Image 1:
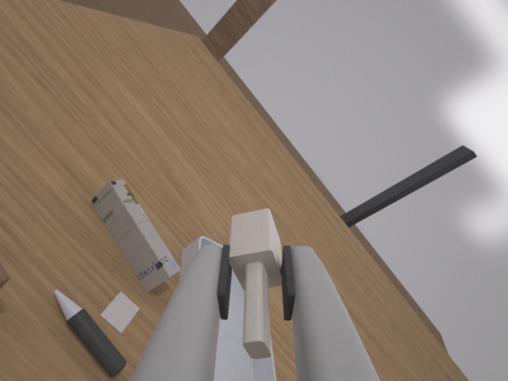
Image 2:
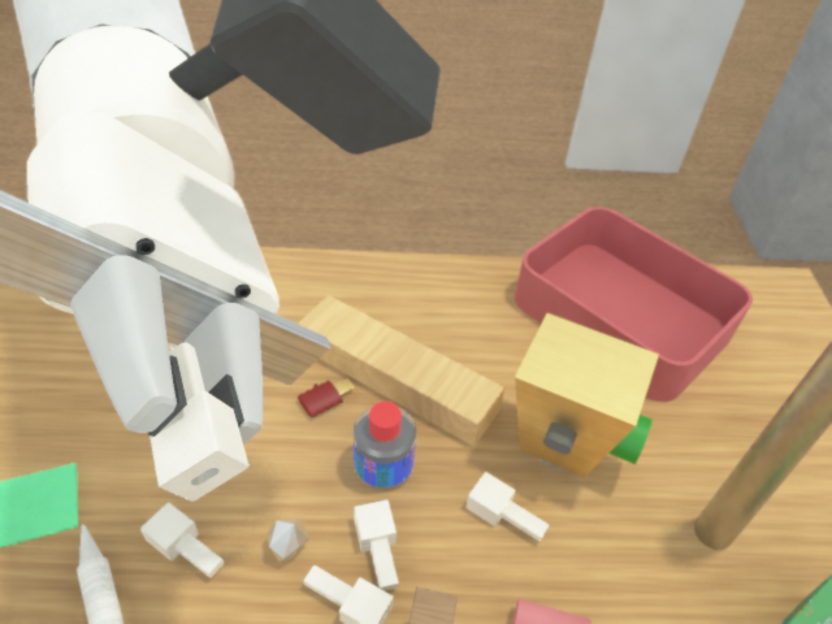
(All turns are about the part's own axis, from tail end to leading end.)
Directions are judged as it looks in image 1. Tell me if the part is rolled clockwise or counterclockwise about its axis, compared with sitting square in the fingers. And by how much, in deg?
16° counterclockwise
